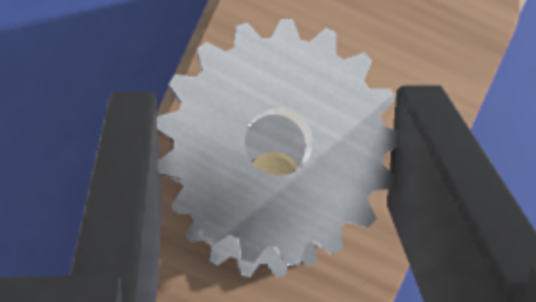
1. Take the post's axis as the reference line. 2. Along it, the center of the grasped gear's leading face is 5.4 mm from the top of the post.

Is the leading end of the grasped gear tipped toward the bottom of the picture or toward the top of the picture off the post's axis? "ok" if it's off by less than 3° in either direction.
ok
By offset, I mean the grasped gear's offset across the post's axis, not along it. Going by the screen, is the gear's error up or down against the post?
The error is up on the screen.
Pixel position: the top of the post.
(274, 178)
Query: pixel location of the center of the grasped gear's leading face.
(274, 146)
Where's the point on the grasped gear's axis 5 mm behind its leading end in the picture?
(276, 143)
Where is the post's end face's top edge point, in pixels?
(274, 156)
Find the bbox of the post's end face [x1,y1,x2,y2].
[251, 156, 296, 201]
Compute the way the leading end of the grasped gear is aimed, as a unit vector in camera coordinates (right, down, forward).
[0.00, 0.03, 1.00]
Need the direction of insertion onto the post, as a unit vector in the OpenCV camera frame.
[0.00, 0.03, 1.00]
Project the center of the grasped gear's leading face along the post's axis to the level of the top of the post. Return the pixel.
(271, 148)
